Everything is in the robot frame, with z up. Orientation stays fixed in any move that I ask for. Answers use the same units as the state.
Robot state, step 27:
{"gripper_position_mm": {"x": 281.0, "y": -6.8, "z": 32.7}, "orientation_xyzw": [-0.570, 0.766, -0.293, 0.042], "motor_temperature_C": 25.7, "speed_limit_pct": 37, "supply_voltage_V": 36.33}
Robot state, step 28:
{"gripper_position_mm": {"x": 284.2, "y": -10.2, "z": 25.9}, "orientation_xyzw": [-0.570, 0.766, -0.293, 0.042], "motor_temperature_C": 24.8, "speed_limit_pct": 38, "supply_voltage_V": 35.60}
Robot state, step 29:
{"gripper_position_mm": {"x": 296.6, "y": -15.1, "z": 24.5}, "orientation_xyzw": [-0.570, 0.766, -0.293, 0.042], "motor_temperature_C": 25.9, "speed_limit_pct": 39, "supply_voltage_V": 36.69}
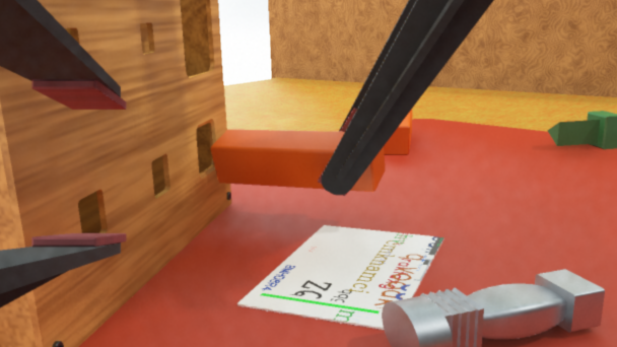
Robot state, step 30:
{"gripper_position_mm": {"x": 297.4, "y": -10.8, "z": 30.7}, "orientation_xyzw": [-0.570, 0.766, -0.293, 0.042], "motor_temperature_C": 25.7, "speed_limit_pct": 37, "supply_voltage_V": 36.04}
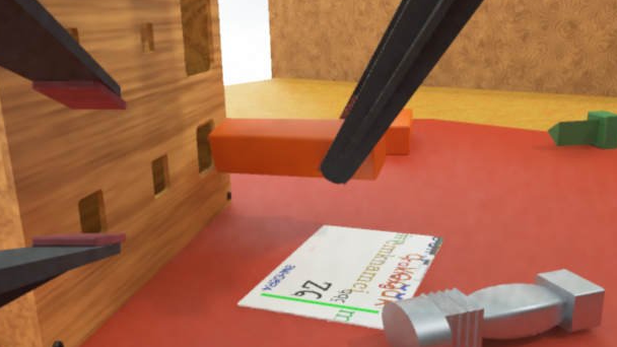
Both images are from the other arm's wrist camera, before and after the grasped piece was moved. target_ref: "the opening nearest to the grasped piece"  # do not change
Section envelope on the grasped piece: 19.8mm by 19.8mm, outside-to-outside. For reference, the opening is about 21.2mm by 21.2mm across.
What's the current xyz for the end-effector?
{"x": 297.4, "y": -10.8, "z": 30.7}

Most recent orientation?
[-0.570, 0.766, -0.293, 0.042]
